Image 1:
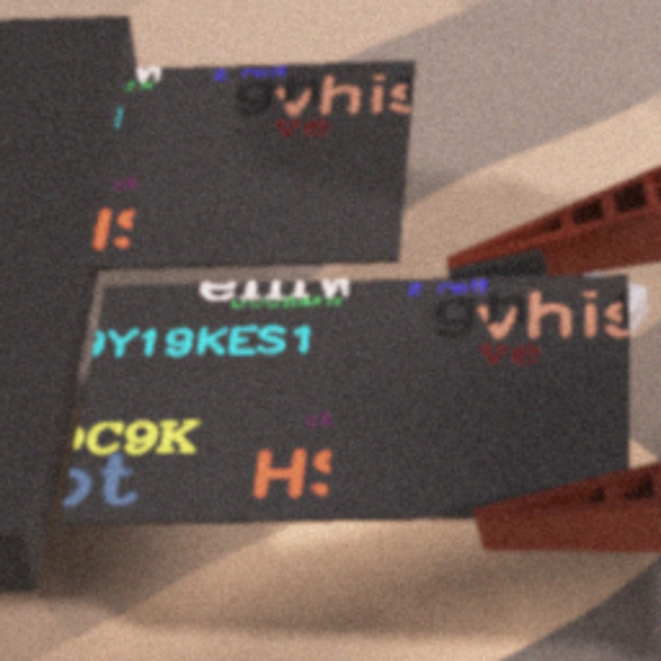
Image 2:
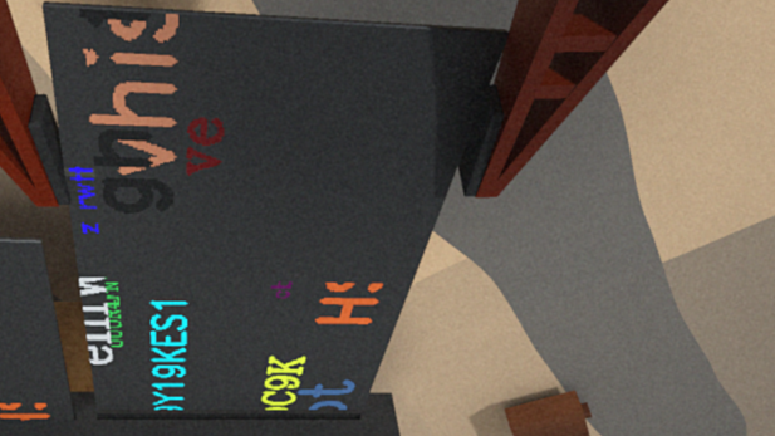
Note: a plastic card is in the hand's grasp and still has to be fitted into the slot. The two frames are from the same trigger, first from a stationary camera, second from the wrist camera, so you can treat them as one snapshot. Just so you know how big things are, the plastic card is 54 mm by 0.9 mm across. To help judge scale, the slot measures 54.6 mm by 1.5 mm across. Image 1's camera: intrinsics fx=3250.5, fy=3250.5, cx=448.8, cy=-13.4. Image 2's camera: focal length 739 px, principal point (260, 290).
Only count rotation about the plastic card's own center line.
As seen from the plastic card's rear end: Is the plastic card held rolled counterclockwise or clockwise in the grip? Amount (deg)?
Counterclockwise, 3°
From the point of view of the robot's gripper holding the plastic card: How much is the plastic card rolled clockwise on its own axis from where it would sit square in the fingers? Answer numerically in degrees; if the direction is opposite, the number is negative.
-3
